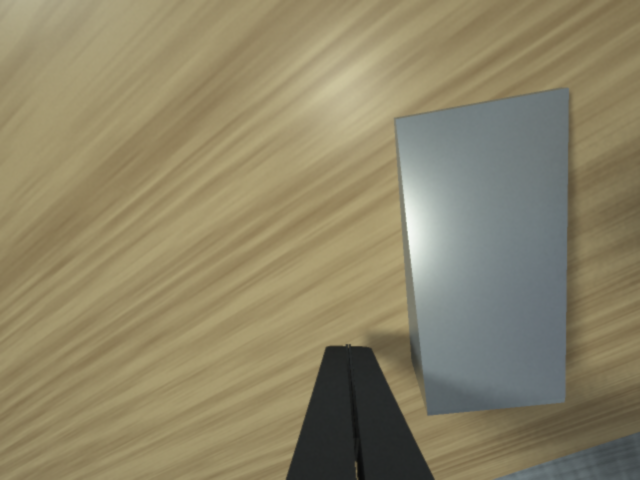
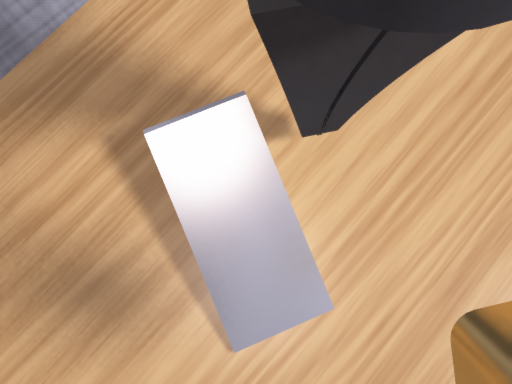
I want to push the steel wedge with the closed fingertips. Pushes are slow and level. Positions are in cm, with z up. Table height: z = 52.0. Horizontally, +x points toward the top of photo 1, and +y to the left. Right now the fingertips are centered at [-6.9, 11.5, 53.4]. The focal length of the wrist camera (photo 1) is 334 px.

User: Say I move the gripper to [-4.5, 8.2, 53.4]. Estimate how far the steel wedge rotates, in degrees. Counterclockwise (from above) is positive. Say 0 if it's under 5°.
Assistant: -9

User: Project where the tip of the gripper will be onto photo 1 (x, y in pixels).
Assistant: [456, 299]

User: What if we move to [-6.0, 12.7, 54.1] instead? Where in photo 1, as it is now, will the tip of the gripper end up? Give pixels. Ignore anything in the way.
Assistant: [313, 347]
